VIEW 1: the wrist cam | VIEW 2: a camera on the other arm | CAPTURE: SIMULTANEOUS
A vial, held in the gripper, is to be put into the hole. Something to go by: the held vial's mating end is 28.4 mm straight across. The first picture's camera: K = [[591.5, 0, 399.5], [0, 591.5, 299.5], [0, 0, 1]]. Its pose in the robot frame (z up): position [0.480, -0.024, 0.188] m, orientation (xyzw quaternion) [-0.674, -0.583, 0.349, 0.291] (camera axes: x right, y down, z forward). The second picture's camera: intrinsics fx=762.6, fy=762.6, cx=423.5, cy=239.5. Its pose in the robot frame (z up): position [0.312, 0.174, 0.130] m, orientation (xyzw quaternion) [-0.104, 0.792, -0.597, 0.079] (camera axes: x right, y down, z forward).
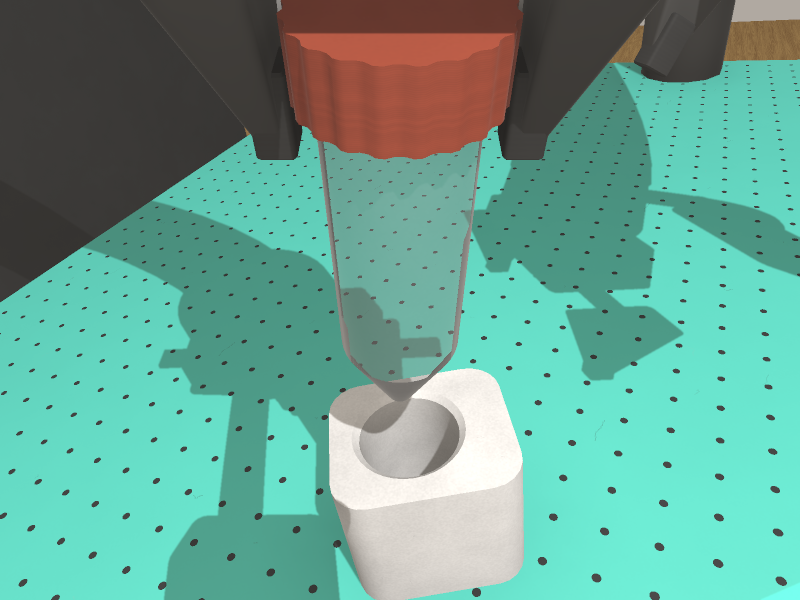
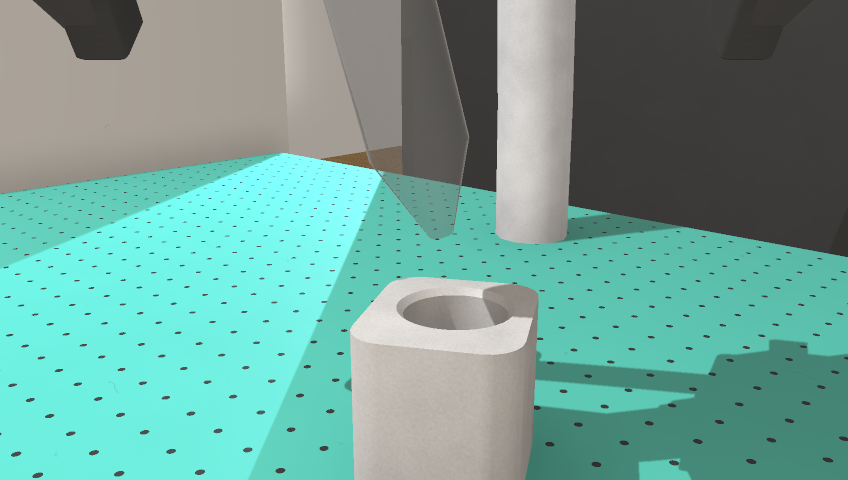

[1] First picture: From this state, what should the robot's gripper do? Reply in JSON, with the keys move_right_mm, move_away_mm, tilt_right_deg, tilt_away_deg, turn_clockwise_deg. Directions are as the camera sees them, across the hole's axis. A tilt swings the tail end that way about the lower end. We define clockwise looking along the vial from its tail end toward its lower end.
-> {"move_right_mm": 0.2, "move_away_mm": 4.5, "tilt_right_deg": -6, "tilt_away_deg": 13, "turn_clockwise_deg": 0}
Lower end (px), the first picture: (399, 390)
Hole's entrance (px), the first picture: (408, 430)
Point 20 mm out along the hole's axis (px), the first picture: (399, 383)
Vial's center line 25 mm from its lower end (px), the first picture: (399, 334)
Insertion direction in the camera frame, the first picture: [0.13, 0.80, 0.59]
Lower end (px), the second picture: (441, 234)
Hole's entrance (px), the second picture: (455, 307)
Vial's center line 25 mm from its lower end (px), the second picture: (419, 151)
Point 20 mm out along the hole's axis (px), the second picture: (456, 241)
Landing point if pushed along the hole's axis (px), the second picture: (440, 305)
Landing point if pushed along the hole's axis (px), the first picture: (409, 442)

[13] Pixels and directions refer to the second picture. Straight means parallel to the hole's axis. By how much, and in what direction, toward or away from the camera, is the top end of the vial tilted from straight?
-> 3.3° toward the camera
